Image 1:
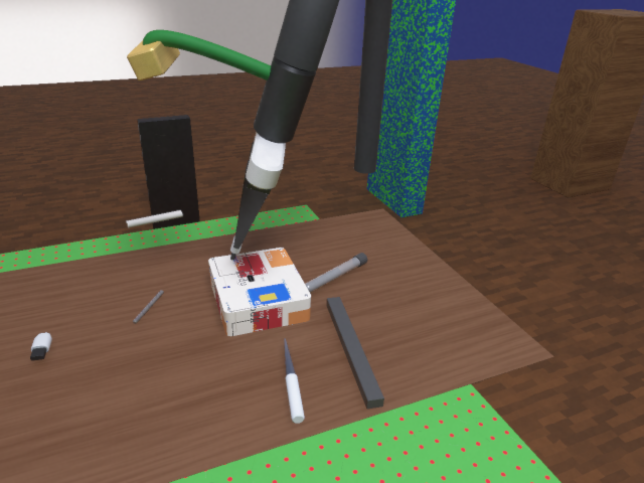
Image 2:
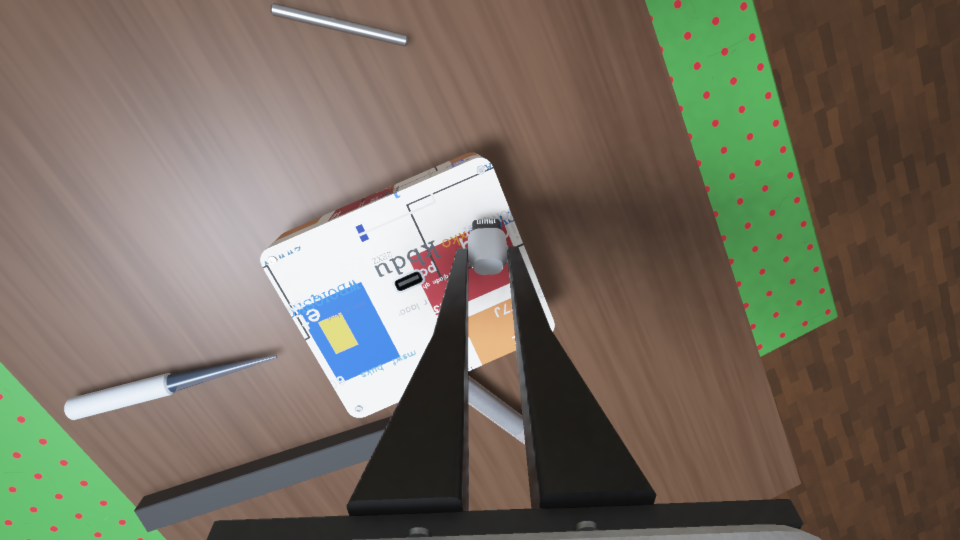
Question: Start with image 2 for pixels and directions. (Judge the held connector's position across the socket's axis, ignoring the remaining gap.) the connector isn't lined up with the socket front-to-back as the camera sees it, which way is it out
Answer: forward, toward the camera
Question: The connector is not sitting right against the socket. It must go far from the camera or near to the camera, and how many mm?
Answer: Far from the camera, by 17.8 mm.
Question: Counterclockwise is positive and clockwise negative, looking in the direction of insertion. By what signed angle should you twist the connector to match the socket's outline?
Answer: +19°
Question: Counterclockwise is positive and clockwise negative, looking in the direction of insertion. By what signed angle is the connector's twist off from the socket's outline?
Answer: -19°
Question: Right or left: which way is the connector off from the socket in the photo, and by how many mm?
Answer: Right, 41.2 mm
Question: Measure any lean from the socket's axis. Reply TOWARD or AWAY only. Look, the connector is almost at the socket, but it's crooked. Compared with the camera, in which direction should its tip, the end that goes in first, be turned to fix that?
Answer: AWAY
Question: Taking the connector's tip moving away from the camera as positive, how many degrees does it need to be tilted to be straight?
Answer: 16°
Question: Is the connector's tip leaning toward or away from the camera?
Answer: It's leaning toward the camera.
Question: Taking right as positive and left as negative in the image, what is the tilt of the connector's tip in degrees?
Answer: 11°
